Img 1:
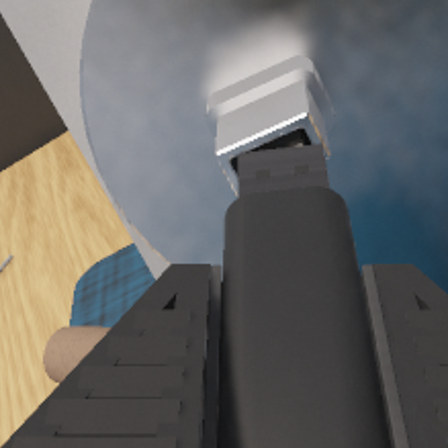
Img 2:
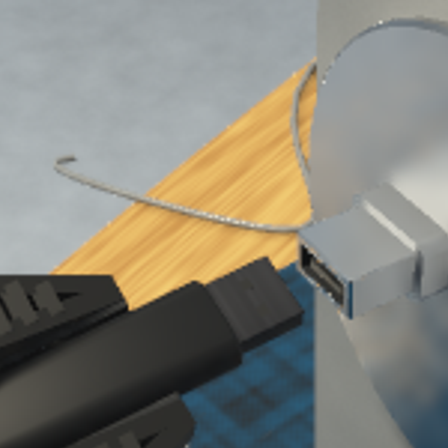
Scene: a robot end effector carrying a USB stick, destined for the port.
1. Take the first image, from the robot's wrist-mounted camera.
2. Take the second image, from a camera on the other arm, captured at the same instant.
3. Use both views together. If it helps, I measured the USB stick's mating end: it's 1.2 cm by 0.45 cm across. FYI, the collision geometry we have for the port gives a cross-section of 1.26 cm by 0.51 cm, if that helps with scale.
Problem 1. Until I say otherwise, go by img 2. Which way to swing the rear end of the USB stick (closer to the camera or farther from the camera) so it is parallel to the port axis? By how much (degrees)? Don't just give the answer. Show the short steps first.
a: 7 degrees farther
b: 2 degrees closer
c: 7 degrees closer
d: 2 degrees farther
Tip at (284, 289)
30 mm back along its center line: (118, 371)
If it were straight, that would be at (119, 362)
The difference has a component of 6.4 px farther from the camera
At about 1.85 px/mm, that's 6.4 / 1.85 = 3.5 mm
Its rear end leans asin(3.5 / 30) = 7° that way, so its tip points closer to the camera
Answer: c

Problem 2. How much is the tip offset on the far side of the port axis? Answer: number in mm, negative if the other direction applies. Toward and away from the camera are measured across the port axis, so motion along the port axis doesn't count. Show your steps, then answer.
Img 2: tip at (284, 289), port at (322, 275)
Img 1: tip at (282, 160), port at (272, 156)
Let g be the gap along the axis, d the offset away from img 2's camera, and s the offset downward in img 2
s ≈ -0.3 mm
In img 2 it looks 6.3 mm out along the axis: 0.9 g + 0.43 d = 6.3
In img 1 it looks 0.6 mm out along the axis: 0.46 g + 0.82 d + 0.33 s = 0.6
Solving: g = 9.0 mm, d = -4.2 mm
Answer: -4.2

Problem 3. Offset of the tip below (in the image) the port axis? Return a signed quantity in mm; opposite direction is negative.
-0.3

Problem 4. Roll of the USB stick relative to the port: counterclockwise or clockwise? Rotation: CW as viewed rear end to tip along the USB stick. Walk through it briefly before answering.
Across its tip, its midline runs from (265, 261) to (304, 318)
Matched to the port, that would run from (266, 268) to (303, 311)
So it's rolled about 18° clockwise
Answer: Clockwise

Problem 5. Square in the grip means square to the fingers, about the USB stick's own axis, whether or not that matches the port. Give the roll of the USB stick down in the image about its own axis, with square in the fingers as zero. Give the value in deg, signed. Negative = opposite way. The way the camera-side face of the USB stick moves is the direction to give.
-8
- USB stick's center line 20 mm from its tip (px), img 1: (289, 260)
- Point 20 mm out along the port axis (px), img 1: (277, 230)
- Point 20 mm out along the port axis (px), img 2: (218, 320)
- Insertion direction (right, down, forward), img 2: [0.79, -0.38, 0.48]
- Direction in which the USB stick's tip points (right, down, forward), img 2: [0.83, -0.43, 0.37]
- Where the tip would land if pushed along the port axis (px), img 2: (331, 269)
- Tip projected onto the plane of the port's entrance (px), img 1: (279, 131)

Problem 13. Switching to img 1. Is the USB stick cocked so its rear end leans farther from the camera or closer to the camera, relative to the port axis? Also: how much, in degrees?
7 degrees farther

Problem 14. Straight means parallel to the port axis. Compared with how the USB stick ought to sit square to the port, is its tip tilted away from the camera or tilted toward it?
Toward it
